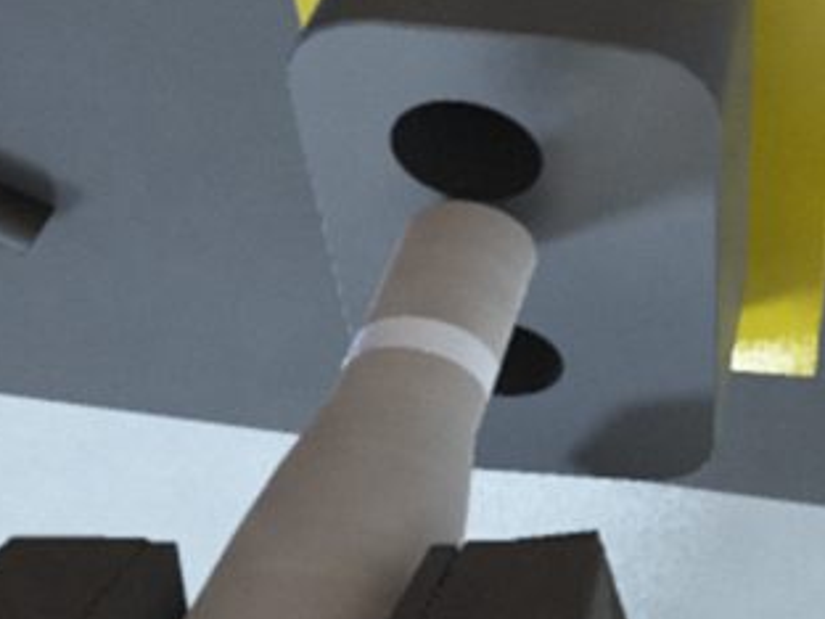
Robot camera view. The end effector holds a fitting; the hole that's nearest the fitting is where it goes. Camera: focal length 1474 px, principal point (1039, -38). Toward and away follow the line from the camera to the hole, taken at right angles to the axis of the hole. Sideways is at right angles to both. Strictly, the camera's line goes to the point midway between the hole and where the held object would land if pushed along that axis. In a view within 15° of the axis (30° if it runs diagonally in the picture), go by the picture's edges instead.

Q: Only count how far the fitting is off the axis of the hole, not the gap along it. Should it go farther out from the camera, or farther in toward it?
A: Farther in toward the camera, 8 mm.
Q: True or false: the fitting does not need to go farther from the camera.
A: True
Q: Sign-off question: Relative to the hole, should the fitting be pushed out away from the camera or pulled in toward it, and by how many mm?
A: In toward the camera, 8 mm
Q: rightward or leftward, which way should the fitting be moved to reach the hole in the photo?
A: leftward
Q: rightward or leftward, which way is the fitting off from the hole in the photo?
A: rightward
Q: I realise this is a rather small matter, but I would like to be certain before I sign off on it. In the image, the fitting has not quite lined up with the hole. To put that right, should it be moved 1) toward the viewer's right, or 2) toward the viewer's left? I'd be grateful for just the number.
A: 2
